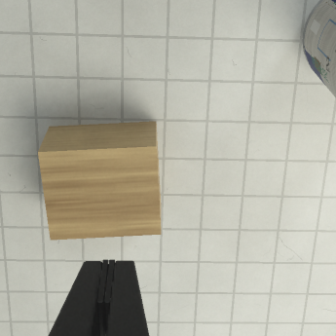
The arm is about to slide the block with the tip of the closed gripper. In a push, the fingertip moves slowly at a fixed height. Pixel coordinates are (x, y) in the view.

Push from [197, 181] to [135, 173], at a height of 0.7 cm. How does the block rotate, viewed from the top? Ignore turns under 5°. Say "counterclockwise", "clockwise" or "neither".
neither
